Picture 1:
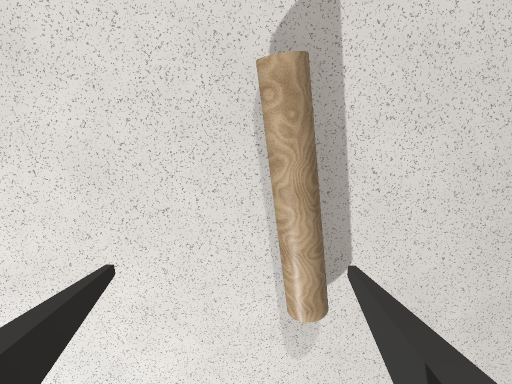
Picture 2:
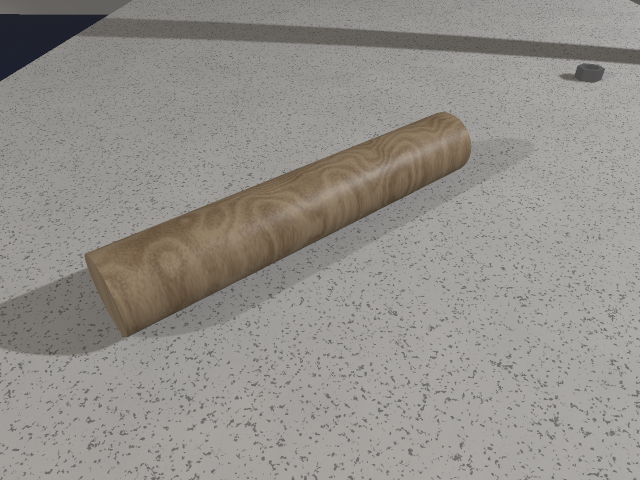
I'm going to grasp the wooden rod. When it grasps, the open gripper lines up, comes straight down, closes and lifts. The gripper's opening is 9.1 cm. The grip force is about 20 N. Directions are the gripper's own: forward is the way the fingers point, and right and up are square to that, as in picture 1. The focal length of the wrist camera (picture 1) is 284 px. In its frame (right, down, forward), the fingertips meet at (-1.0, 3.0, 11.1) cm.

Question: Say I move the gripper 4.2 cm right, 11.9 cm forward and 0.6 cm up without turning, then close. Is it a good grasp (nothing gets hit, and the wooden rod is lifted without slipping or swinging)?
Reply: Yes

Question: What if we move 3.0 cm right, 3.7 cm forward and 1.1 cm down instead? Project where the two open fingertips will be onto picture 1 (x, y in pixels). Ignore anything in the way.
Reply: (207, 249) and (380, 250)

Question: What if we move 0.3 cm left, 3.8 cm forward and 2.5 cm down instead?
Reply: (149, 272) and (316, 273)
